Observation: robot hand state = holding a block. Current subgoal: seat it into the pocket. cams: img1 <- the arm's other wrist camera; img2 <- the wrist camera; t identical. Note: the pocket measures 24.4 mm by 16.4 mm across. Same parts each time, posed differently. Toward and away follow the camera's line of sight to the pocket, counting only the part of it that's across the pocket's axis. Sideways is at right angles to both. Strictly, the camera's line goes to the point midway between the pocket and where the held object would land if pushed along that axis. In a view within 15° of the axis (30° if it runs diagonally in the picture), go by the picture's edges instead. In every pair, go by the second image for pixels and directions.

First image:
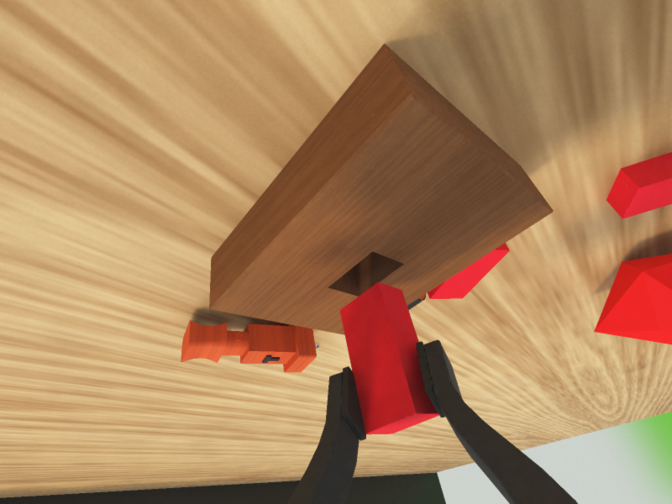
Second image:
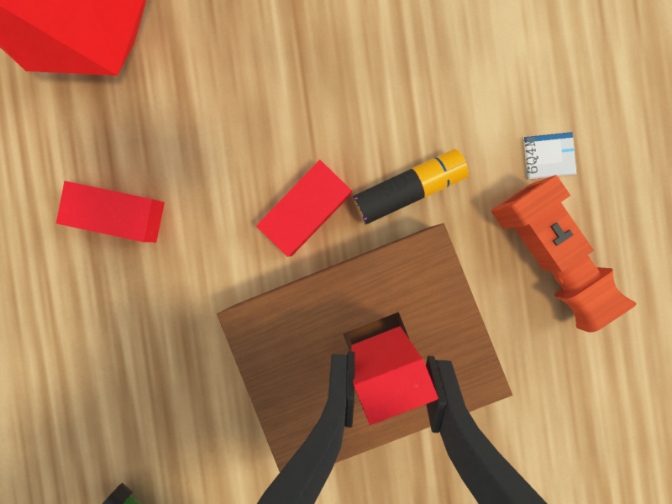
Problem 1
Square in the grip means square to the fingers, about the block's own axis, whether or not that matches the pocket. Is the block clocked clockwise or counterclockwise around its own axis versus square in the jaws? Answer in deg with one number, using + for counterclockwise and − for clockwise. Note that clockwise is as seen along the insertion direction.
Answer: 25

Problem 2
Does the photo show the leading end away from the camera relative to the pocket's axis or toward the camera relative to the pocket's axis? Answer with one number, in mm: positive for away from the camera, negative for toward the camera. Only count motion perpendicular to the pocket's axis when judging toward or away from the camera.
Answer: 0.7

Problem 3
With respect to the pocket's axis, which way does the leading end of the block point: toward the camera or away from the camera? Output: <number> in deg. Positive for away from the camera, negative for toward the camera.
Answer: 0

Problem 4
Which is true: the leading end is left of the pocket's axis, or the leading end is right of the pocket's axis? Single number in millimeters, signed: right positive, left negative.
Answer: 0.2

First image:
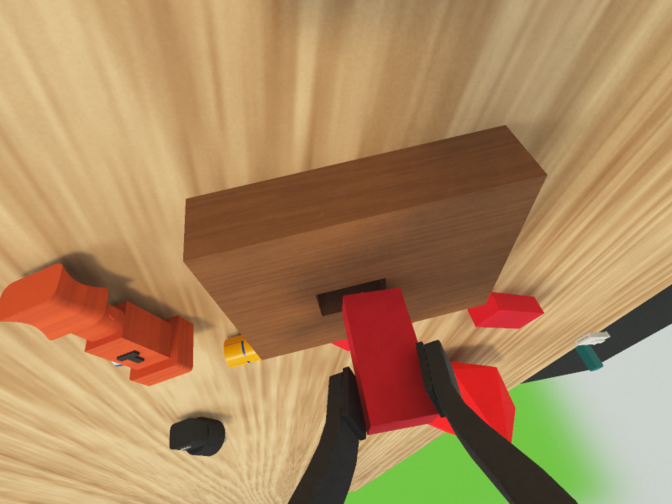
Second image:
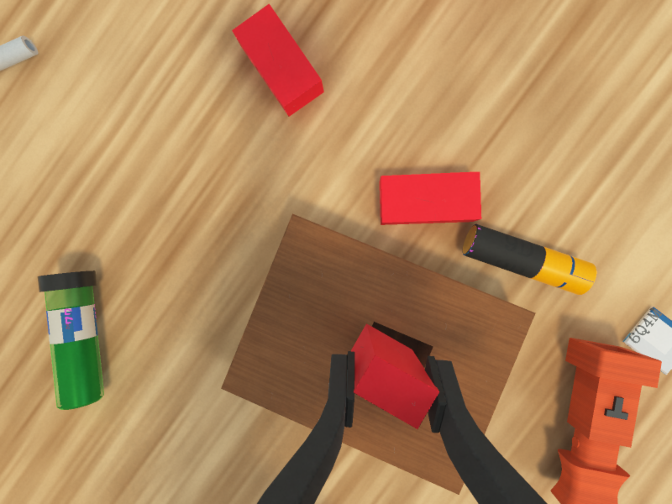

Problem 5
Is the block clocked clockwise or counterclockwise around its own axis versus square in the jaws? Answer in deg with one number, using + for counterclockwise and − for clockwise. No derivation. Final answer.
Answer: -27

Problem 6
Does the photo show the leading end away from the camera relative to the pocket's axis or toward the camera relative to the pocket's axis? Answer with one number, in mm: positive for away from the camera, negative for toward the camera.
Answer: -3.5

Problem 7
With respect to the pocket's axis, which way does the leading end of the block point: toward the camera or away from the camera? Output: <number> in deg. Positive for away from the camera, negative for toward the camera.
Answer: -2

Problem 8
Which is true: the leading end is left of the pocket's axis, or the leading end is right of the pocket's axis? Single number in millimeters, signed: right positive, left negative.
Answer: -4.6

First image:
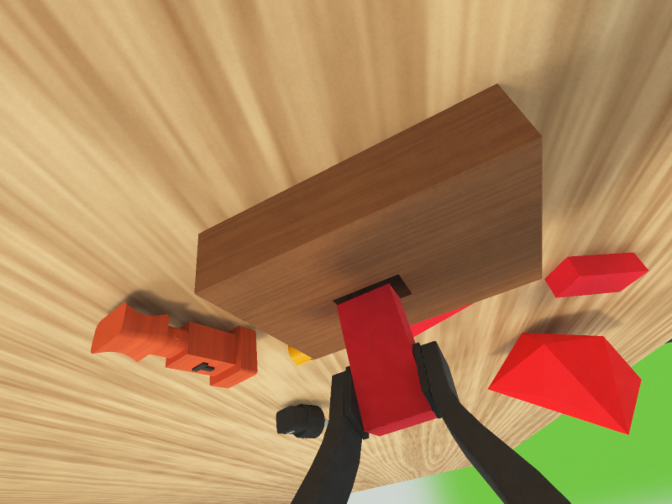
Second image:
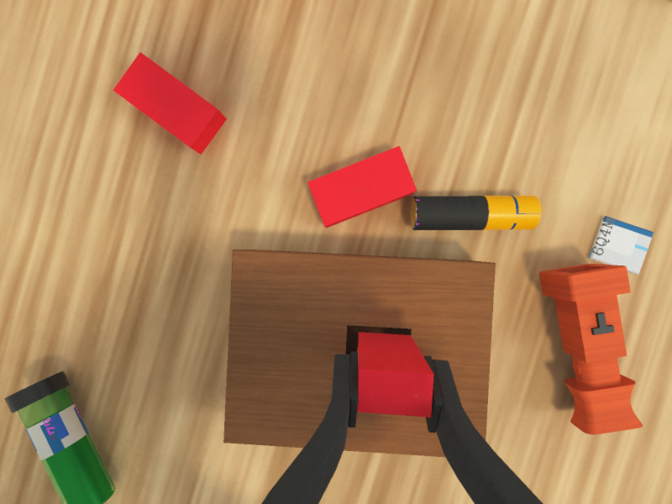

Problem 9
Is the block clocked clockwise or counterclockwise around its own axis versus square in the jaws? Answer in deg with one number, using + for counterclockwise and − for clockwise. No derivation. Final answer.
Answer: 0

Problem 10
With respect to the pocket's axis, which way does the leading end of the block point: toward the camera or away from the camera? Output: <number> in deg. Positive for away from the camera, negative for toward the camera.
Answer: 0

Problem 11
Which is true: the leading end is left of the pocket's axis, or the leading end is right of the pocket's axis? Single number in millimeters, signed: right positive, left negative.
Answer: 2.0

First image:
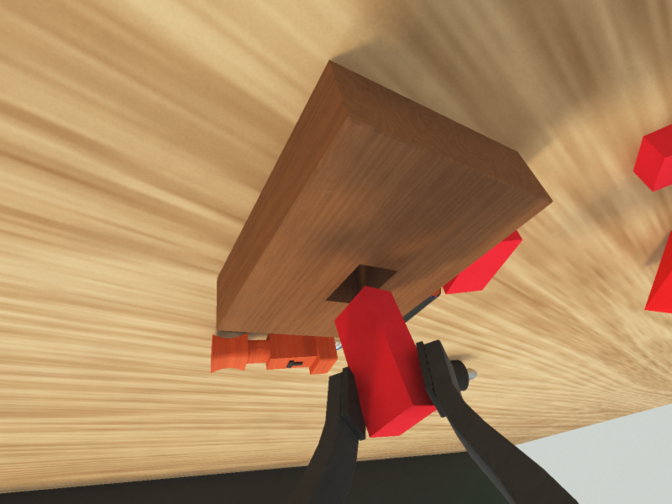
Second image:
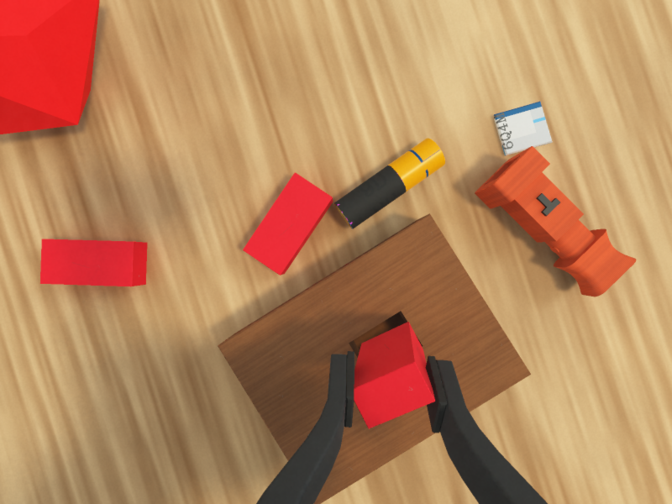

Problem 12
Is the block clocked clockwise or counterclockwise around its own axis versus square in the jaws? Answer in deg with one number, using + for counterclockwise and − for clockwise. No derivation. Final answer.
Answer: 31

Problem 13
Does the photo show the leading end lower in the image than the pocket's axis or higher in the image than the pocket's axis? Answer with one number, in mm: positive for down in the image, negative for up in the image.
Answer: -1.1

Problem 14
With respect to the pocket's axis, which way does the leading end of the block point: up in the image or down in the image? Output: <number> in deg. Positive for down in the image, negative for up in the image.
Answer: -5

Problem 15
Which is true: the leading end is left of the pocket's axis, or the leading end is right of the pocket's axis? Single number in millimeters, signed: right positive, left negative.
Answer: 1.6

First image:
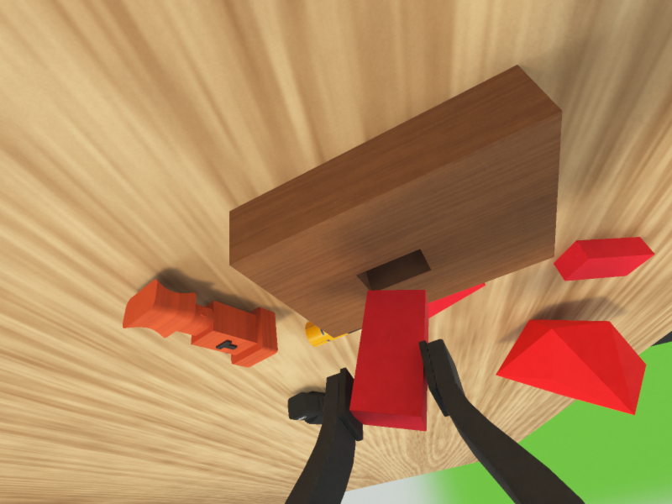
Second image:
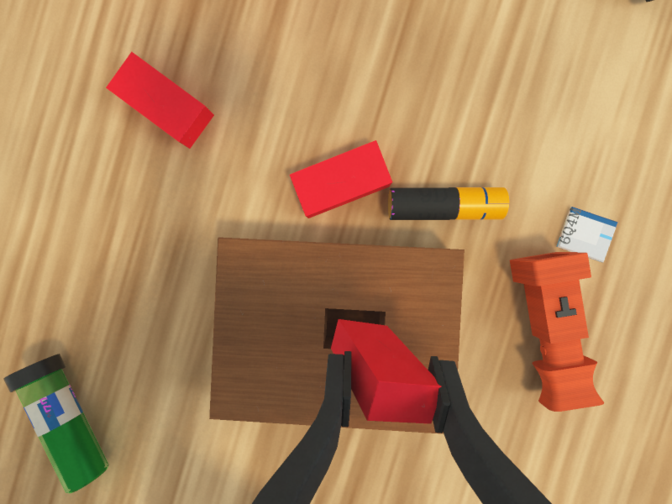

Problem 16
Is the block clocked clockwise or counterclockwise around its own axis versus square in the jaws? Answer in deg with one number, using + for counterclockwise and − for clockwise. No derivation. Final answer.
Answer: -12

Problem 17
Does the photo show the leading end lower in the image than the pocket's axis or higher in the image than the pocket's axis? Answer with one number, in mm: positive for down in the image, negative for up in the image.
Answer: 0.1

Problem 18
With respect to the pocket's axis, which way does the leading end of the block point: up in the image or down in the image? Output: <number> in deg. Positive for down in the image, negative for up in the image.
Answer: -12

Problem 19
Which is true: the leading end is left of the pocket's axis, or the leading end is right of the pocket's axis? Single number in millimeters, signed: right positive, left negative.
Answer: 1.6

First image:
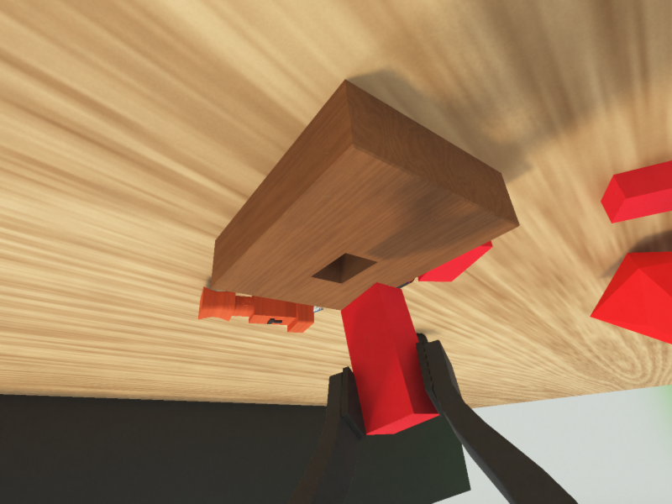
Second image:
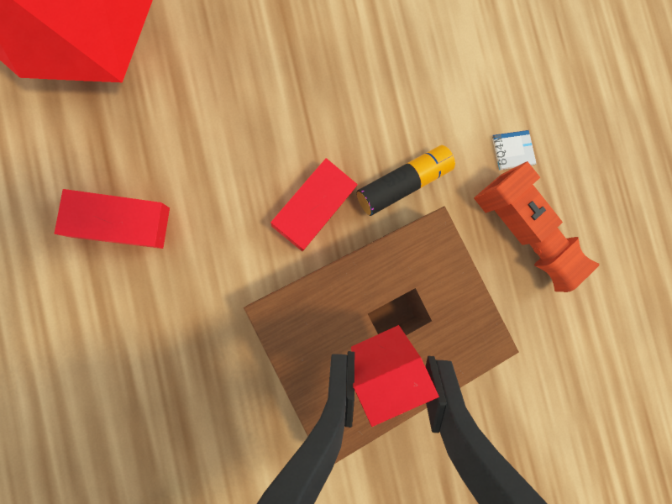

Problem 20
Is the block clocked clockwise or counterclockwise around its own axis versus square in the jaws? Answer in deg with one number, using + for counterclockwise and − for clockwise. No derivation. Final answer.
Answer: 28

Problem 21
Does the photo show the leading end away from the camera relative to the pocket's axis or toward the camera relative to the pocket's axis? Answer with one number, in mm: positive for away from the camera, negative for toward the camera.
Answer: -8.1

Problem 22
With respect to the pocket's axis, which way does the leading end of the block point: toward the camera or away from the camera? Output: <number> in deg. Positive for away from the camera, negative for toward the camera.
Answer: 6

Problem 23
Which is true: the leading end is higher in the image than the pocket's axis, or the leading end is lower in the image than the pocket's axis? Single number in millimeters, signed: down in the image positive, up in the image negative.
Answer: 15.0
